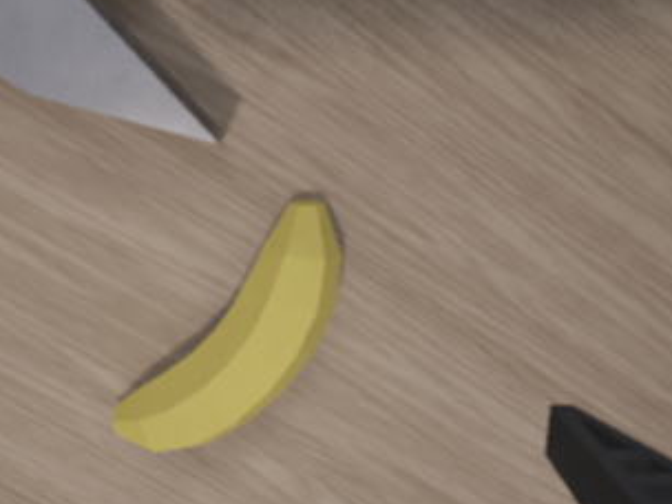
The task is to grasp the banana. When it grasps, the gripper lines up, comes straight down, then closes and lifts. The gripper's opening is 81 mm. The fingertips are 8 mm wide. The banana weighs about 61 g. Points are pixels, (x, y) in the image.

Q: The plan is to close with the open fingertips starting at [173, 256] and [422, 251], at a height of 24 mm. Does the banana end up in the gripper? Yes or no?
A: No
